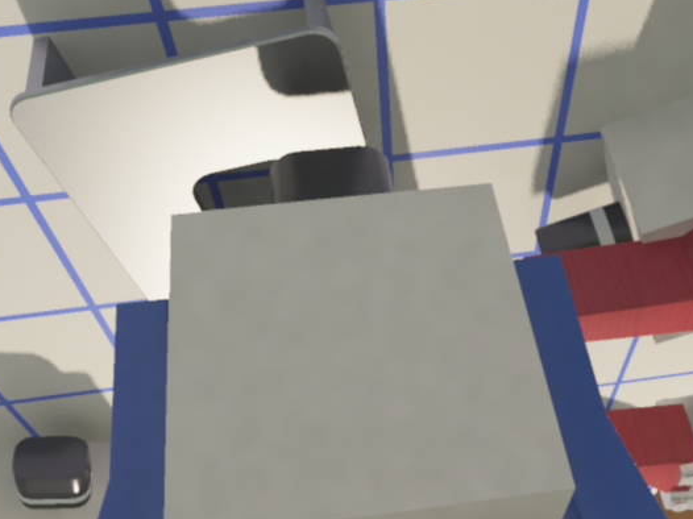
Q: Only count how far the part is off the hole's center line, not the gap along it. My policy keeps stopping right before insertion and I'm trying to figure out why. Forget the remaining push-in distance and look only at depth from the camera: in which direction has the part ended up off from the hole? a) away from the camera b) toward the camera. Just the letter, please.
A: b
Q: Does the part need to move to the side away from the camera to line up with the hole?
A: Yes
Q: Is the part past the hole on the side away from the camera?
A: No
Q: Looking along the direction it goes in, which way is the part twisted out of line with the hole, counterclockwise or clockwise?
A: It's twisted 9° clockwise out of line.
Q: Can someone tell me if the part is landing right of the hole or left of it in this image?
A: It's landing right of it.
